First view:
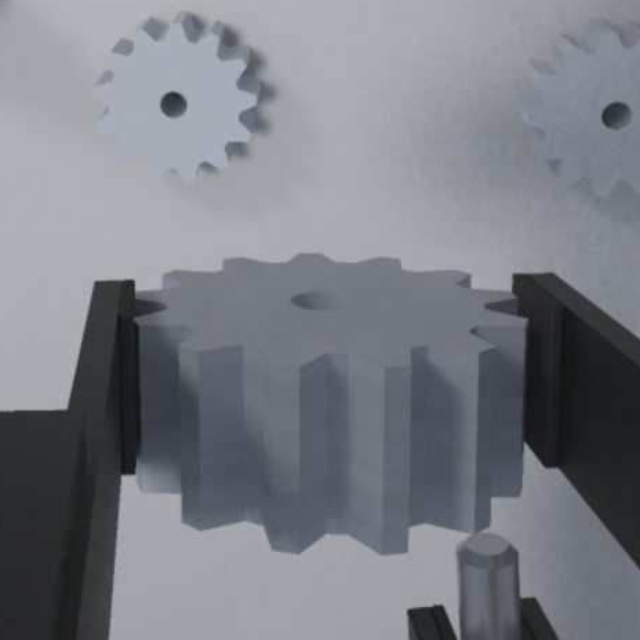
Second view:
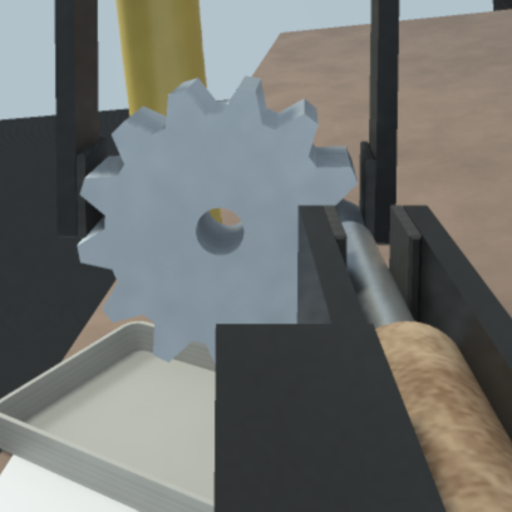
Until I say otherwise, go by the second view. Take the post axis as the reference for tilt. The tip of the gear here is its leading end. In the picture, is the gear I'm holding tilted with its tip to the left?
Yes

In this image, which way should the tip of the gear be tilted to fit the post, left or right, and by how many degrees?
Right, 4 degrees

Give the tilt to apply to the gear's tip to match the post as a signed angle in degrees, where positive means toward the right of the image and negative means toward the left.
+4°

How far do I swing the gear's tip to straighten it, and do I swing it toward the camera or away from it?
4°, away from the camera

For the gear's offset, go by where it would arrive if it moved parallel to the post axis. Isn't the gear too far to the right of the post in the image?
No
